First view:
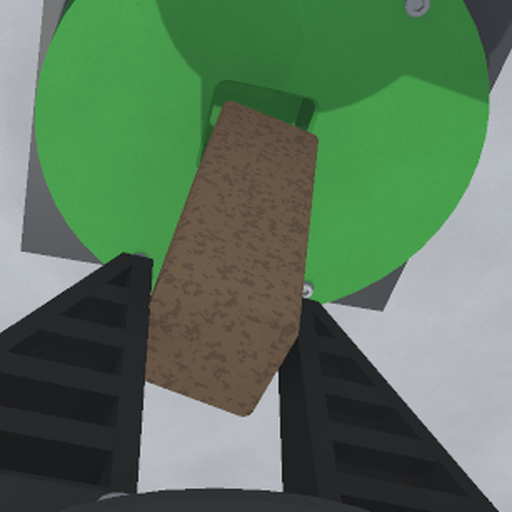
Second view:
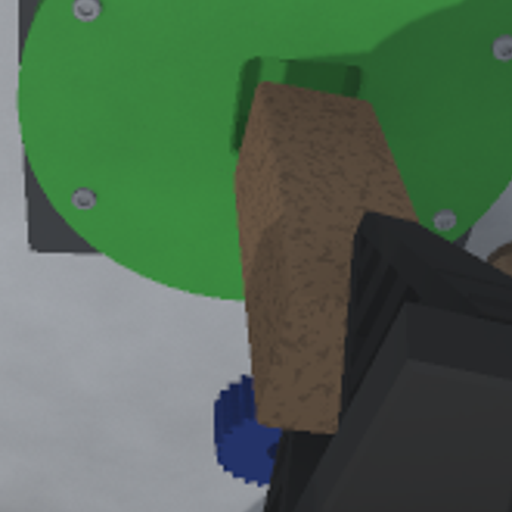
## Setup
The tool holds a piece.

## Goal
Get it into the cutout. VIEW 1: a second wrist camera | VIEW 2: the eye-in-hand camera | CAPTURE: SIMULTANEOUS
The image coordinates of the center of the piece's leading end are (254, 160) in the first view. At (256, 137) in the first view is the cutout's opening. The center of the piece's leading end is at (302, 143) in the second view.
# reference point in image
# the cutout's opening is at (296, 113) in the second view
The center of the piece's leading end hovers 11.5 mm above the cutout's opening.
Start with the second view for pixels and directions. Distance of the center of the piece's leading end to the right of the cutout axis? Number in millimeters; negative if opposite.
0

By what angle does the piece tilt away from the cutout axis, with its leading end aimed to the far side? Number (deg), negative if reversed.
10

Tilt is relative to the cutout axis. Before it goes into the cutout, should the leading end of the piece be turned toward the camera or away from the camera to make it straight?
toward

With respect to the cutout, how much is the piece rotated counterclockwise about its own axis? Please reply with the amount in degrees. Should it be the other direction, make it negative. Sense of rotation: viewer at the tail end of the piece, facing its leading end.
-6

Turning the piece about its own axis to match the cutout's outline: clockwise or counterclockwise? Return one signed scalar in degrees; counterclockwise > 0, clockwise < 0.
6

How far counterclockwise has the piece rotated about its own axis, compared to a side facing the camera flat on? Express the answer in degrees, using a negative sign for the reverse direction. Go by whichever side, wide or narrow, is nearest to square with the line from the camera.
-26

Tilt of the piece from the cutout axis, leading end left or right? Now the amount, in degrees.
left, 2 deg

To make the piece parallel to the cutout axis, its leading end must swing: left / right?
right

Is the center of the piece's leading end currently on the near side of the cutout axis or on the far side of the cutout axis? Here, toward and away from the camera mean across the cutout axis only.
near side

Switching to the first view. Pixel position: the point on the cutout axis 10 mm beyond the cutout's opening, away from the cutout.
(259, 157)

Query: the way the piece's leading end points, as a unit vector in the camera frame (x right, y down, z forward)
[0.16, -0.59, 0.79]

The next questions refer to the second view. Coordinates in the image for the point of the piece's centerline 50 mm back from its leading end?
(339, 302)

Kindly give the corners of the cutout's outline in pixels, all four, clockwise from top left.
(246, 59), (365, 70), (342, 163), (232, 155)

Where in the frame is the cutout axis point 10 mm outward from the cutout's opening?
(300, 144)

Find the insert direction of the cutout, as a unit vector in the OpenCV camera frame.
[-0.12, -0.73, 0.67]

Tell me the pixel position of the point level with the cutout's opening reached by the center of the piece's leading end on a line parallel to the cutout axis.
(297, 109)

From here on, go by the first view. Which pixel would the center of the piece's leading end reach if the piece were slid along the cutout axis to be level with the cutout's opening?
(251, 136)

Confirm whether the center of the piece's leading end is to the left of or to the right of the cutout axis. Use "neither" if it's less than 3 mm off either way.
neither
